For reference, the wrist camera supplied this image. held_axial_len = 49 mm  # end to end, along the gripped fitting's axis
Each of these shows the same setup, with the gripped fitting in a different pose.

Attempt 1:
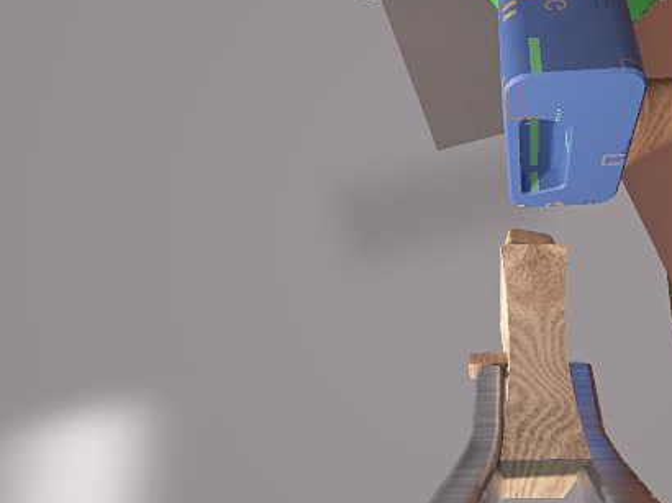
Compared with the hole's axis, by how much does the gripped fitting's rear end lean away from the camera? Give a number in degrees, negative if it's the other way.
-9
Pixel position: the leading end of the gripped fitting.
(528, 263)
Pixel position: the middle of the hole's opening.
(544, 160)
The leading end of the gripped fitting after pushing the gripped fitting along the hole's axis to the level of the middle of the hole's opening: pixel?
(521, 162)

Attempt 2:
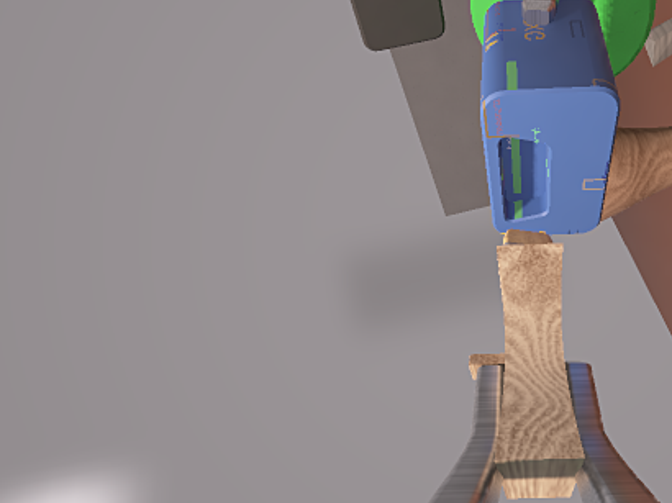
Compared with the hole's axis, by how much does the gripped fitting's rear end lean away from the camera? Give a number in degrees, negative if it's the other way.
0
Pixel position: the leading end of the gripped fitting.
(529, 263)
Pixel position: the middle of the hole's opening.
(525, 183)
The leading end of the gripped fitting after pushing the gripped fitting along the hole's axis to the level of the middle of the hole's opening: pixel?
(525, 183)

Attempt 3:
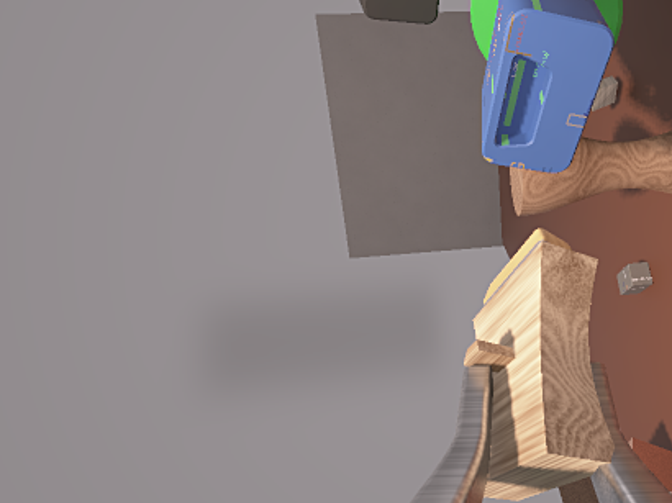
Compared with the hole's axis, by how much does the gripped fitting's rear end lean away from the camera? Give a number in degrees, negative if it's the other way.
7
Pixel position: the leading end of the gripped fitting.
(529, 264)
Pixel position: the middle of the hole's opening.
(522, 106)
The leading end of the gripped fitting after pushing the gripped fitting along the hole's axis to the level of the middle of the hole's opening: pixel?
(515, 130)

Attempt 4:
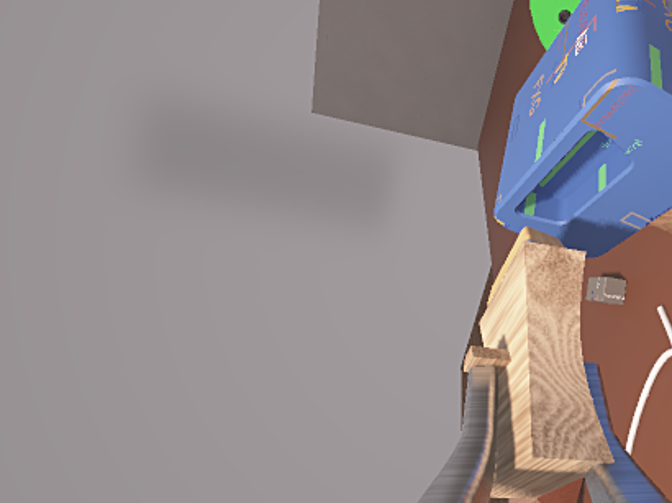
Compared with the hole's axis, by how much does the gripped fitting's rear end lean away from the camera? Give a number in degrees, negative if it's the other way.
-4
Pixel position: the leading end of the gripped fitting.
(525, 263)
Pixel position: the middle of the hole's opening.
(572, 187)
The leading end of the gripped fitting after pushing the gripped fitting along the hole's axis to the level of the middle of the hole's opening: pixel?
(530, 226)

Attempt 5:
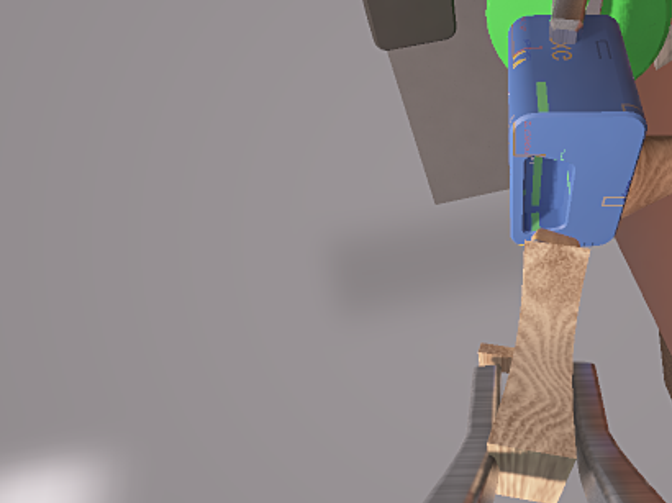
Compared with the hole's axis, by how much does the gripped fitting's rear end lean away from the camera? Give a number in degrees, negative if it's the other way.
-5
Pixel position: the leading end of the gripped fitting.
(554, 266)
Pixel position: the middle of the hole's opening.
(546, 199)
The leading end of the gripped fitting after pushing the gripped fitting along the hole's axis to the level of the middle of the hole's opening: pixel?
(547, 189)

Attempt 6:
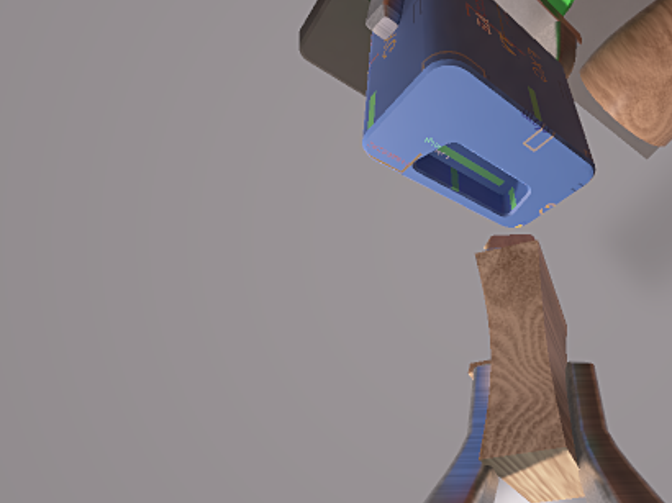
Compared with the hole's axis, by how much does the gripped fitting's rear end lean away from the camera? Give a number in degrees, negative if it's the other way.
-5
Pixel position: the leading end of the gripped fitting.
(523, 266)
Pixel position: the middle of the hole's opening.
(478, 181)
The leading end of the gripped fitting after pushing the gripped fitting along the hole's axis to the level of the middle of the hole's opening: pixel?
(512, 199)

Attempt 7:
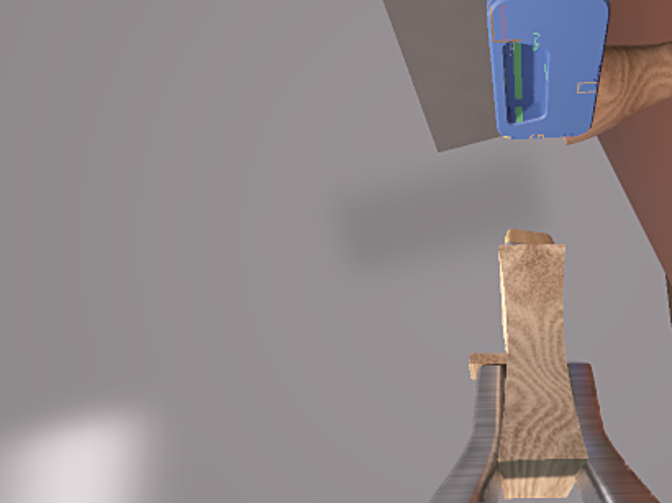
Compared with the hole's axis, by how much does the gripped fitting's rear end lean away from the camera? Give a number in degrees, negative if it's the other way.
-8
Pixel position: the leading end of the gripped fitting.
(528, 263)
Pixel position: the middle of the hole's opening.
(526, 87)
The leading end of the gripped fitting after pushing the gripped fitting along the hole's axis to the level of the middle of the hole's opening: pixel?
(517, 83)
